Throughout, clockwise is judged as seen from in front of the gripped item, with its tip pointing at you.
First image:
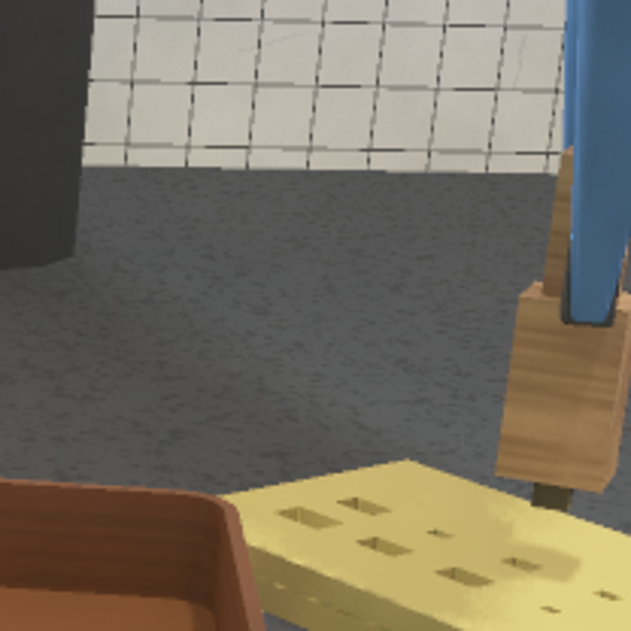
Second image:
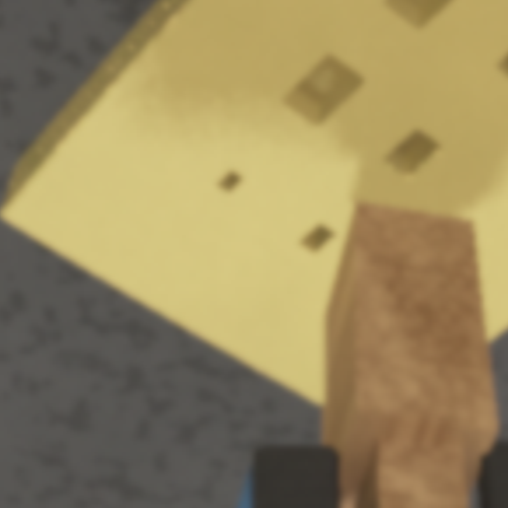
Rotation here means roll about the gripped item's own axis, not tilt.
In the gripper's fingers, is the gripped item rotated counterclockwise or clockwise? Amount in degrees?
13.9 deg counterclockwise
